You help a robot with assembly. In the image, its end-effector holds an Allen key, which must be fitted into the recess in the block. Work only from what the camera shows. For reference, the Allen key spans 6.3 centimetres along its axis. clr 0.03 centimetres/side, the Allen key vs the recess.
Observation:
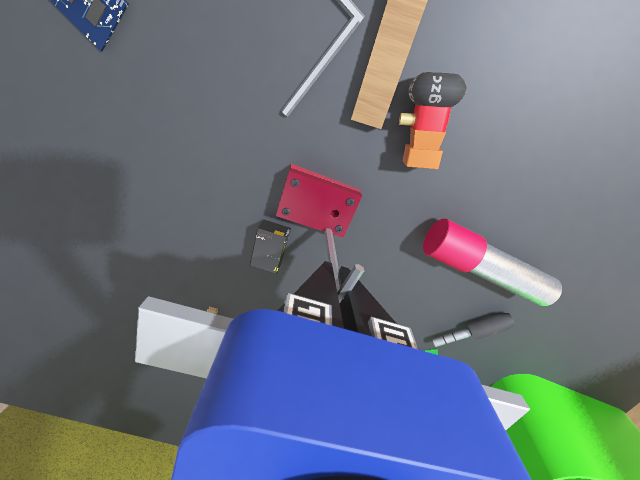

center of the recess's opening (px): (335, 214)
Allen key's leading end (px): (328, 231)
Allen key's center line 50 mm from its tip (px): (336, 284)
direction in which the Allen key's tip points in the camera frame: [-0.06, -0.57, 0.82]
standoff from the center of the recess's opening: 0.002 m
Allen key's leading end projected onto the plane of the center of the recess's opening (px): (328, 229)
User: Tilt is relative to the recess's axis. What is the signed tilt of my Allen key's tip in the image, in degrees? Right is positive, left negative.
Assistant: -4.5°
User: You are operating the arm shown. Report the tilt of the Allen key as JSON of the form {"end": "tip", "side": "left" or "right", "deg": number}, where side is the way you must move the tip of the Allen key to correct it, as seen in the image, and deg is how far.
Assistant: {"end": "tip", "side": "right", "deg": 4.5}
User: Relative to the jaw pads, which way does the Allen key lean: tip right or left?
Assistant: left
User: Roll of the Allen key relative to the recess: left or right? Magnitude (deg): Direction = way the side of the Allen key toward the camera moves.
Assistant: Hard to tell from this view: somewhere between 15.0° left and 18.0° right. A closer look or another angle would help.
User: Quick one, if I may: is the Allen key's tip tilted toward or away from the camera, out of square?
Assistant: Toward
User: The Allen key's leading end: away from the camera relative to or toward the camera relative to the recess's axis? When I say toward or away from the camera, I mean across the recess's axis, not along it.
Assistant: away
